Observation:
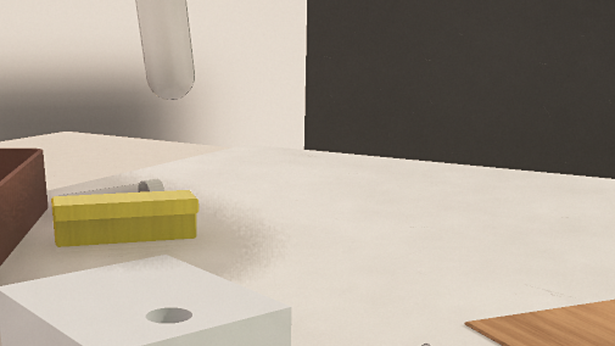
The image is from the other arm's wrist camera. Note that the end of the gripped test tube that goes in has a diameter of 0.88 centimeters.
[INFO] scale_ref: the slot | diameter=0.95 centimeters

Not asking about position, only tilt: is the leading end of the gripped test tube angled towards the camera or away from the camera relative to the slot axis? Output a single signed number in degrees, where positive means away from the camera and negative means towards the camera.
5

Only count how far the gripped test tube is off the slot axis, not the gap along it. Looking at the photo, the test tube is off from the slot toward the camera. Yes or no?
Yes

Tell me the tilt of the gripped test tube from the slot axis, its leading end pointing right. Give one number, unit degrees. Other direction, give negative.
6

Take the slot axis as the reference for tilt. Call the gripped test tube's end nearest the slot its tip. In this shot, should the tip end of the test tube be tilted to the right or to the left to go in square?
It should be tilted to the left.
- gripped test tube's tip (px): (173,99)
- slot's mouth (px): (169,315)
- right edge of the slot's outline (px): (192,314)
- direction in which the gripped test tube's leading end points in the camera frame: [0.08, 0.89, 0.45]

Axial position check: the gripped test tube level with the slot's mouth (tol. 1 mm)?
no
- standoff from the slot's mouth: 42.3 mm
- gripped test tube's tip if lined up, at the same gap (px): (160,98)
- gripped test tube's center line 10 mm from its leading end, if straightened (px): (171,41)
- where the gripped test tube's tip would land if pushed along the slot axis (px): (181,318)
